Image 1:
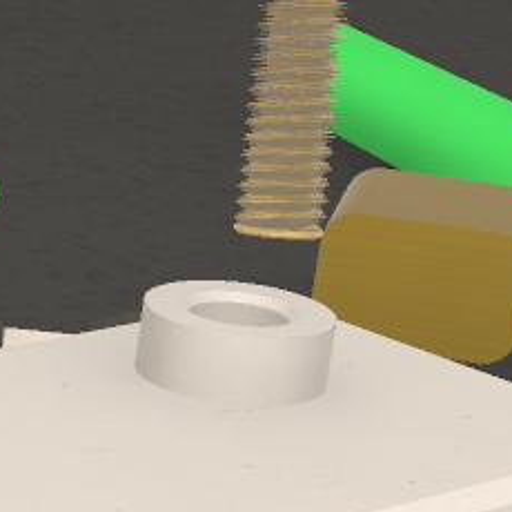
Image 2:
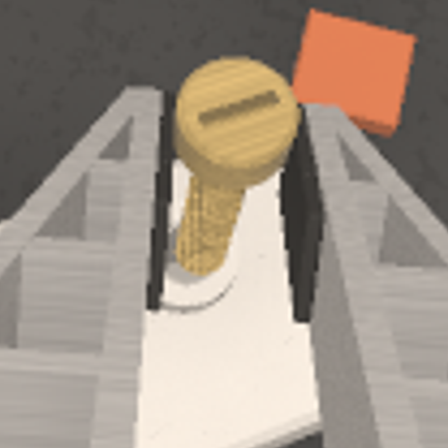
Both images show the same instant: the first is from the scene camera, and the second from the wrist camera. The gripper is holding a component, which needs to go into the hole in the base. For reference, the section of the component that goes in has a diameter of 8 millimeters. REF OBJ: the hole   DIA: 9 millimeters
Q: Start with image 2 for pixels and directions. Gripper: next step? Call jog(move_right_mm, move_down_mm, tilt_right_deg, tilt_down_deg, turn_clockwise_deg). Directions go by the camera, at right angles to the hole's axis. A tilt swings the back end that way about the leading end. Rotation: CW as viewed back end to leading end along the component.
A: jog(-1.8, -1.4, -2, 9, 0)
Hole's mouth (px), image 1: (239, 308)
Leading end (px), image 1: (278, 233)
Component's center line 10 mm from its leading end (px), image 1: (291, 118)
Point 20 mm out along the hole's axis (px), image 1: (273, 84)
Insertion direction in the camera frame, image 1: [-0.06, 0.91, 0.42]
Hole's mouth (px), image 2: (186, 252)
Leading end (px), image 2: (200, 251)
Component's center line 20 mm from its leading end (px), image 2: (214, 200)
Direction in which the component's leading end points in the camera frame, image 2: [-0.15, 0.45, 0.88]
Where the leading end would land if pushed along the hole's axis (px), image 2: (197, 261)
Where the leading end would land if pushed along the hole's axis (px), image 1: (265, 313)

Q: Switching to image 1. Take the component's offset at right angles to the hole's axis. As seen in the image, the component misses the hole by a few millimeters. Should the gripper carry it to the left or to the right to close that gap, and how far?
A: To the left, 2.3 mm

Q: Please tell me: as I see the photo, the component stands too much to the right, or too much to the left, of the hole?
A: Too much to the right

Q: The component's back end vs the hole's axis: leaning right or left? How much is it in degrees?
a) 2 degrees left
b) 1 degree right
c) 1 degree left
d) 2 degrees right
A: a
